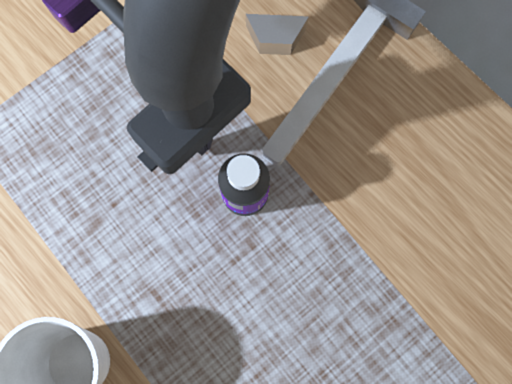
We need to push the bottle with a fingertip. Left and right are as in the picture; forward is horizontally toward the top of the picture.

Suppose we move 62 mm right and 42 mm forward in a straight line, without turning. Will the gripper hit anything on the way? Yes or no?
No
